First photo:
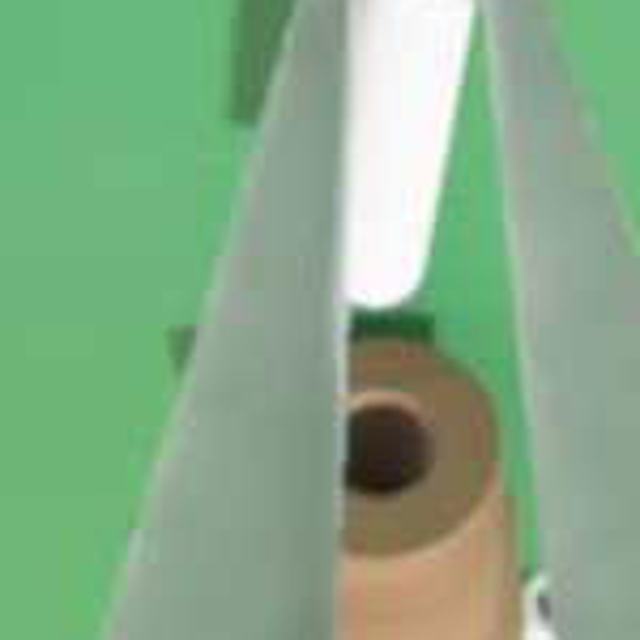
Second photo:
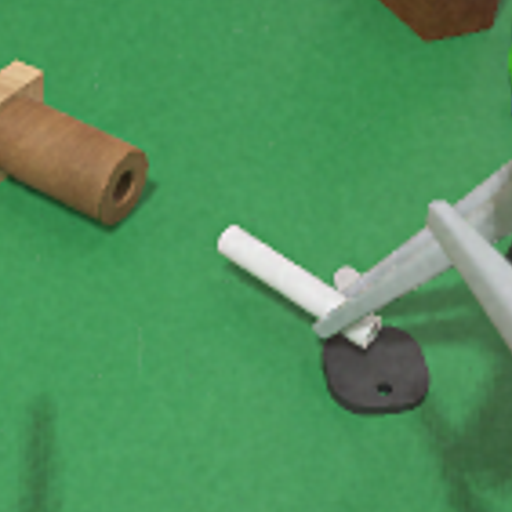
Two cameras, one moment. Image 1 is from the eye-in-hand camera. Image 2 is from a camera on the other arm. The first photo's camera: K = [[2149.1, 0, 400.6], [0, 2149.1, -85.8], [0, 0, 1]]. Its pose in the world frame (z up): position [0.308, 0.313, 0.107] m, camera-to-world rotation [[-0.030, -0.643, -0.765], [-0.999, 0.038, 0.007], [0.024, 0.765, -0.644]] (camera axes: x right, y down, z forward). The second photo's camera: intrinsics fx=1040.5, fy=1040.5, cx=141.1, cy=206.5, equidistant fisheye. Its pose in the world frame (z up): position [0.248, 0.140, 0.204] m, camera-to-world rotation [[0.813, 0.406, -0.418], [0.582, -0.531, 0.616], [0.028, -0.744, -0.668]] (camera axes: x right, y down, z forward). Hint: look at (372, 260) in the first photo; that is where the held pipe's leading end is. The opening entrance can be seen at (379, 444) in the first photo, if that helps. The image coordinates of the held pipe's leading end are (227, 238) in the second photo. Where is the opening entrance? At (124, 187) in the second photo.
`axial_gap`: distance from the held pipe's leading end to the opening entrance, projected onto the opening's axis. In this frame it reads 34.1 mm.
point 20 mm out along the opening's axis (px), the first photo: (370, 340)
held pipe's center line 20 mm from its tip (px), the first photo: (395, 116)
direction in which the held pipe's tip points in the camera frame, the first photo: [-0.10, 0.66, 0.74]
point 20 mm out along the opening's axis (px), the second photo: (184, 217)
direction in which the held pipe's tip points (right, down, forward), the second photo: [-0.73, -0.49, 0.48]
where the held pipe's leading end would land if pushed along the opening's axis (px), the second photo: (123, 187)
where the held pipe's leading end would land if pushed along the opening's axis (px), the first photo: (386, 448)

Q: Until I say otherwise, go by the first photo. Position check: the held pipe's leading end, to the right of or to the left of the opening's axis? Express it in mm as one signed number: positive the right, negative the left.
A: 1

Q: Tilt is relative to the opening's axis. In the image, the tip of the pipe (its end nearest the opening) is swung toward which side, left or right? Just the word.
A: left

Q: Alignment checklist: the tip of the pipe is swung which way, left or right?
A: left
